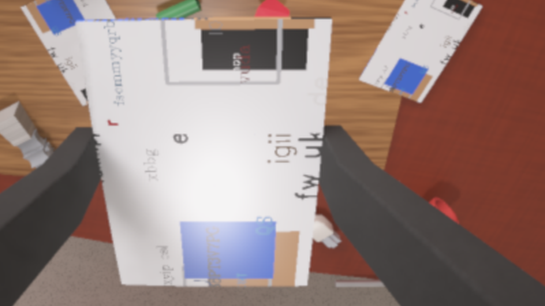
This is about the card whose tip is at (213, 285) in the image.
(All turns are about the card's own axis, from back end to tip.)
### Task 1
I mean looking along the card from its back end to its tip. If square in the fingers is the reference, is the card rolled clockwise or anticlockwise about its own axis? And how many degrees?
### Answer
Clockwise, 2°
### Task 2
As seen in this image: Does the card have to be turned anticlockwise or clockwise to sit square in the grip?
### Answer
Anticlockwise
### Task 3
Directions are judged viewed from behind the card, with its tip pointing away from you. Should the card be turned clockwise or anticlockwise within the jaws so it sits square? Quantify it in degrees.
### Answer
Anticlockwise, 2°
